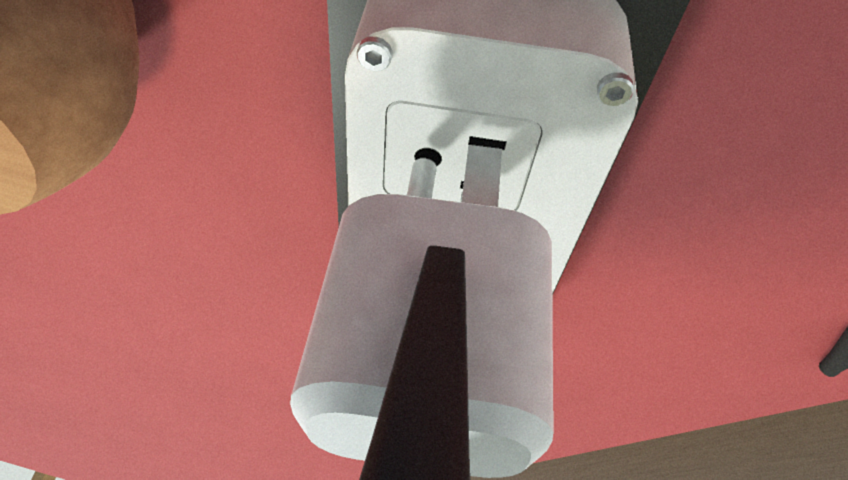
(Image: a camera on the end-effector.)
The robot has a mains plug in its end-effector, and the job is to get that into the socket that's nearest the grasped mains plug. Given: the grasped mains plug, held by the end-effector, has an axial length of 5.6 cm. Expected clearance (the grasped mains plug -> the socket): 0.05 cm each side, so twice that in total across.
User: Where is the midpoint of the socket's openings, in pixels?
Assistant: [456, 162]

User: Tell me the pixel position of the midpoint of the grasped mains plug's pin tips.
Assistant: [454, 169]

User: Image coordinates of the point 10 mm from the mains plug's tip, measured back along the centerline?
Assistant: [449, 206]

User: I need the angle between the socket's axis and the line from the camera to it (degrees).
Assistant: 45

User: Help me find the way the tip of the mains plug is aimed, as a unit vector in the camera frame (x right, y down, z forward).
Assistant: [0.13, -0.76, 0.63]

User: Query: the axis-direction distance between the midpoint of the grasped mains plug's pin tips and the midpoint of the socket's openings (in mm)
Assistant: 3.7

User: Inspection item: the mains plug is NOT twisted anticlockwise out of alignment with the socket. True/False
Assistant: False

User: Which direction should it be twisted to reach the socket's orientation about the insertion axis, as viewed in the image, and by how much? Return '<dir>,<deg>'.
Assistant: clockwise,2

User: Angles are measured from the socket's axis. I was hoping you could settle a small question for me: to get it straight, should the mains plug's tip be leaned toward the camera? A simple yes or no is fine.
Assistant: Yes

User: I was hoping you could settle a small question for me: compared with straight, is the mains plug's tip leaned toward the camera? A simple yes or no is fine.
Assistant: No

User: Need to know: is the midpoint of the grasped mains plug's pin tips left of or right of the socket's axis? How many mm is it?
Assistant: 0.3 mm left

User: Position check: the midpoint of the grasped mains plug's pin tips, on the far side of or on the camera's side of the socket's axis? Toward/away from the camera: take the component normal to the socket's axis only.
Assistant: Camera's side

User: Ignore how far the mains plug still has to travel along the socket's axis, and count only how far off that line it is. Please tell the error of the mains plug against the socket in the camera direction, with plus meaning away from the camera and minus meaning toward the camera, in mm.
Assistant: -1.7 mm

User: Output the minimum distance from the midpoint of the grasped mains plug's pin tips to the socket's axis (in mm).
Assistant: 1.7
